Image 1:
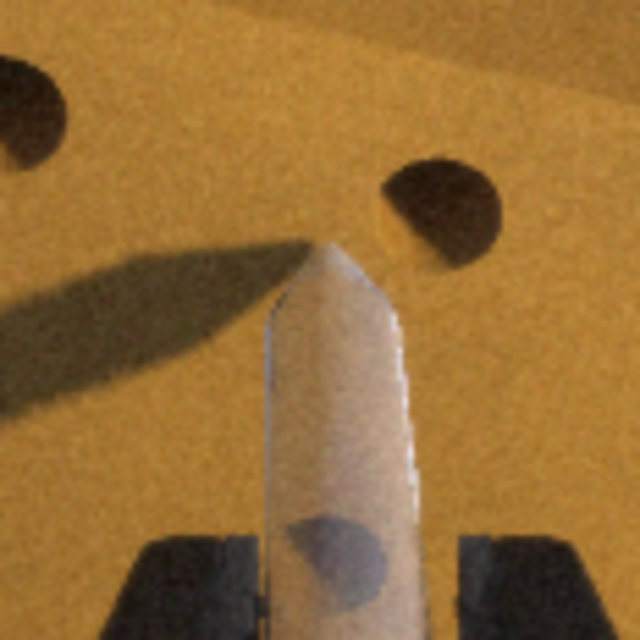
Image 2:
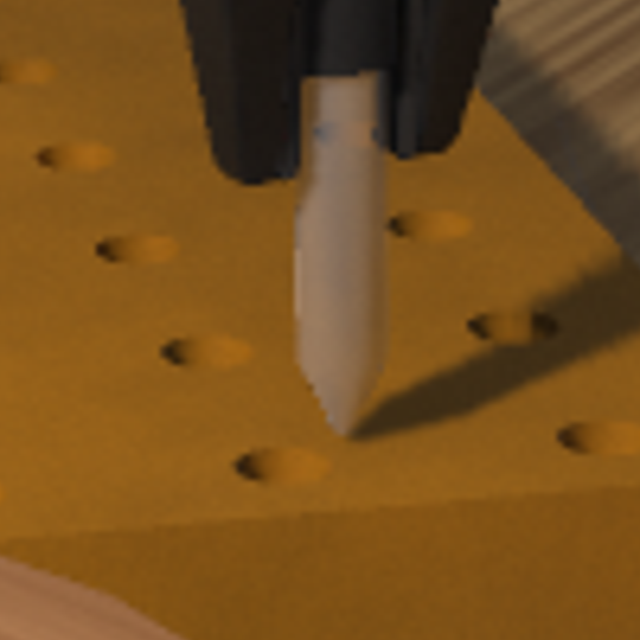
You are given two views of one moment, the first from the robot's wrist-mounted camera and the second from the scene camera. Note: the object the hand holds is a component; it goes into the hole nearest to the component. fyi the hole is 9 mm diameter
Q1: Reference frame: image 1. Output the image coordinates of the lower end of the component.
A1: [328, 255]

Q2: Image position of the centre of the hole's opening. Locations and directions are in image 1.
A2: [437, 216]

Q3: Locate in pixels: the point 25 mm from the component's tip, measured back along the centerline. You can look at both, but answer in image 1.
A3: [344, 561]

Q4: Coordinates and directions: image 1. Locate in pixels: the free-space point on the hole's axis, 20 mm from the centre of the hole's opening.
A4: [455, 432]

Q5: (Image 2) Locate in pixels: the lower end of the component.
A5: [344, 429]

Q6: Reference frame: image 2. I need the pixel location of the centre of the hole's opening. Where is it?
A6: [283, 465]

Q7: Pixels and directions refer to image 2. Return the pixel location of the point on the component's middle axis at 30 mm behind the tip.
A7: [340, 116]

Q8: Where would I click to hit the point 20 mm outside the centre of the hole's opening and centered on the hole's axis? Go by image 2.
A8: [290, 257]

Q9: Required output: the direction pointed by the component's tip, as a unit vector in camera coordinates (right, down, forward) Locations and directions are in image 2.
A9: [0.10, 0.85, 0.51]

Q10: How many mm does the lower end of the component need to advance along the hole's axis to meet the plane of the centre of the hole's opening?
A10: 1.4 mm

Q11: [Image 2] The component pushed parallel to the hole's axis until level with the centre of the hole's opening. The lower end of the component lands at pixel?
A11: [343, 444]

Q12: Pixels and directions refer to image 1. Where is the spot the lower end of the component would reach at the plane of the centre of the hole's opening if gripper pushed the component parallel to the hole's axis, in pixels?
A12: [328, 242]

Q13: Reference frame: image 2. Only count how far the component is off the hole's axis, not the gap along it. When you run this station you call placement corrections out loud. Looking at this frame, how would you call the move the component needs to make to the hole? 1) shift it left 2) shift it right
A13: 1

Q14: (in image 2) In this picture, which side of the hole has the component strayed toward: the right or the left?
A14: It has strayed toward the right.

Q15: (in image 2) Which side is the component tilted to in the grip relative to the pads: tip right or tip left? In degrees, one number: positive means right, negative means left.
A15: 3

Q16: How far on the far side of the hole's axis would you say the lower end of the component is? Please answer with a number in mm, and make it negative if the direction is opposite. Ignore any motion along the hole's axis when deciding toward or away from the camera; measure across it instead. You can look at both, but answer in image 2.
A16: 5.5

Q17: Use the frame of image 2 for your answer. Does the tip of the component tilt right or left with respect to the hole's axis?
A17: Right

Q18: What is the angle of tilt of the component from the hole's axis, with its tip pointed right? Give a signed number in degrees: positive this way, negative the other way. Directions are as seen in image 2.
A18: 3

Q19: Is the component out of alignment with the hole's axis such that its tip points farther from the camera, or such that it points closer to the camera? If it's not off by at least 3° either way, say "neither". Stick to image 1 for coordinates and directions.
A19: neither

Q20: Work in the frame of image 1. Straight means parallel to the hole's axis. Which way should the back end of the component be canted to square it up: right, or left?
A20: It should be canted left.
